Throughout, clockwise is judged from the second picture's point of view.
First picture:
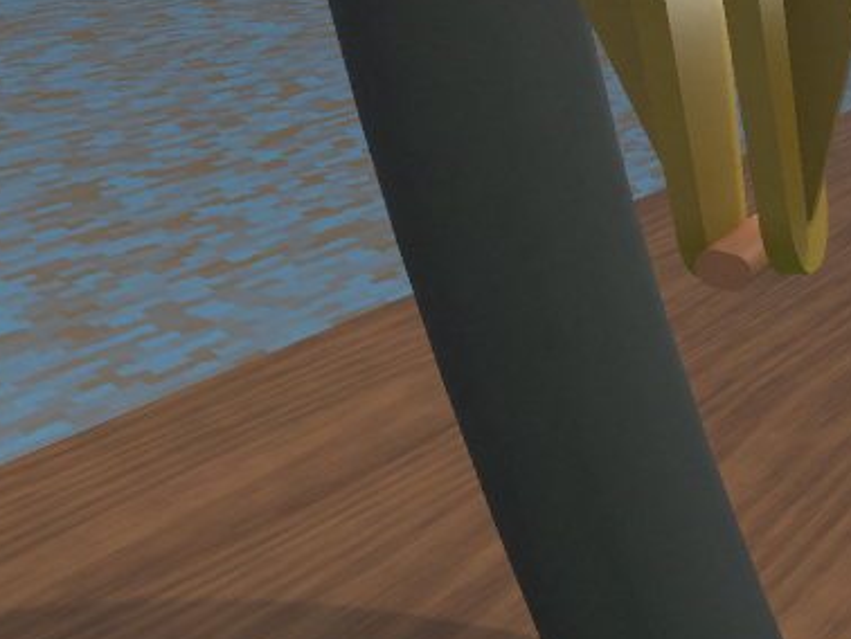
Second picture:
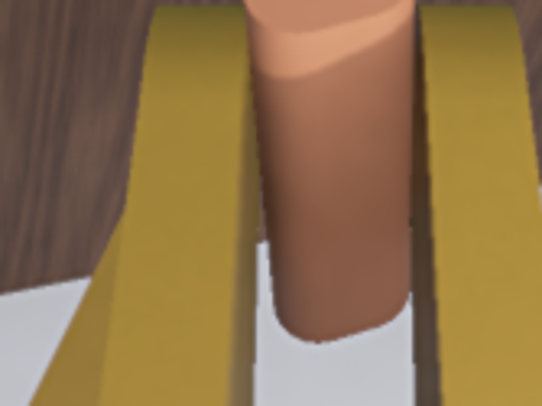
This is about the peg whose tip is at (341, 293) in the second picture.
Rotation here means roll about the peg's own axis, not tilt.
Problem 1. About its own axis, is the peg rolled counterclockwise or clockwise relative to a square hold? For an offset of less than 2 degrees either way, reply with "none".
Counterclockwise
